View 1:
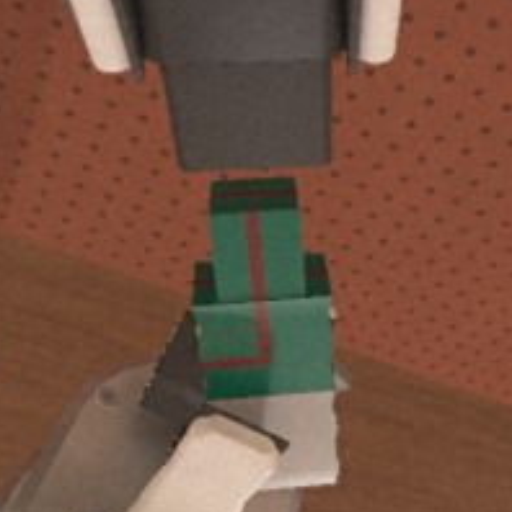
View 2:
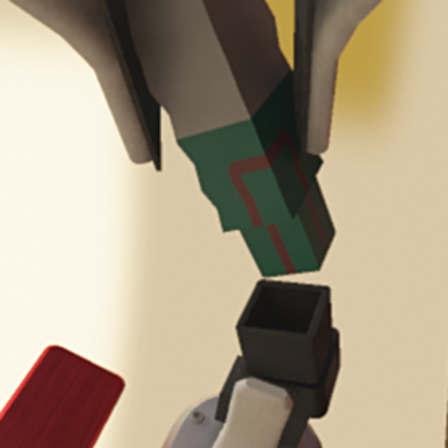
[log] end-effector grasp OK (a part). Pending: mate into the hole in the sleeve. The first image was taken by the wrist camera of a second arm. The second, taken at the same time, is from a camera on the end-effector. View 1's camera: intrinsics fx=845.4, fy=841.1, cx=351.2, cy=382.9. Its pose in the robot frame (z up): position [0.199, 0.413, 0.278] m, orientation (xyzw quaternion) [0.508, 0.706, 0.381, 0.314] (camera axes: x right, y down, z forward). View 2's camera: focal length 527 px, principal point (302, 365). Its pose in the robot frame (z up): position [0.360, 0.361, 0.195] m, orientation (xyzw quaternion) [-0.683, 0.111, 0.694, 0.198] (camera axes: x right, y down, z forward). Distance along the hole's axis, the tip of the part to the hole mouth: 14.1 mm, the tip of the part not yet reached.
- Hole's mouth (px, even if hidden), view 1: (254, 123)
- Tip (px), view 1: (252, 194)
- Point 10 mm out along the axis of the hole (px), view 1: (261, 193)
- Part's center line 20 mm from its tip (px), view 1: (265, 325)
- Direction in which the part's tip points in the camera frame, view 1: [-0.02, -0.81, -0.58]
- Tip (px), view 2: (300, 256)
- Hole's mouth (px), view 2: (284, 307)
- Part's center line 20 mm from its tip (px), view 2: (257, 153)
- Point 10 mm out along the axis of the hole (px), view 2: (278, 268)
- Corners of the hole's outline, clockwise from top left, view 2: (263, 284), (322, 290), (307, 332), (244, 325)
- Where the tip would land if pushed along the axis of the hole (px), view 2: (306, 313)
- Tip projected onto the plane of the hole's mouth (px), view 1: (243, 97)
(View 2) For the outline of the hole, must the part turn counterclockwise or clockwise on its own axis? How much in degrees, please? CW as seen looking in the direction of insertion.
2° counterclockwise
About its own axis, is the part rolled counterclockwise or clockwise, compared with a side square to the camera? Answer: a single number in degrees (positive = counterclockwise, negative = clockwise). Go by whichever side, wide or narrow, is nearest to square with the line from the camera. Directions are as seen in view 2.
-29
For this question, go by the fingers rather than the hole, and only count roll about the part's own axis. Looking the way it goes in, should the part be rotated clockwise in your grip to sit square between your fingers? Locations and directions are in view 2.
No
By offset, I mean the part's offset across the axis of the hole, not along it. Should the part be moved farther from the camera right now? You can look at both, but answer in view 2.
Yes
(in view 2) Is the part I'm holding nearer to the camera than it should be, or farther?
It's nearer than it should be.
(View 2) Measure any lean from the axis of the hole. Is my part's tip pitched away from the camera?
No.
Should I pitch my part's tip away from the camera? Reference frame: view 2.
Yes.
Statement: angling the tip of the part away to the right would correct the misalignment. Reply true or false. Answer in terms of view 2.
false
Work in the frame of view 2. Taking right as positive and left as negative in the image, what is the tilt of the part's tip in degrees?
15°
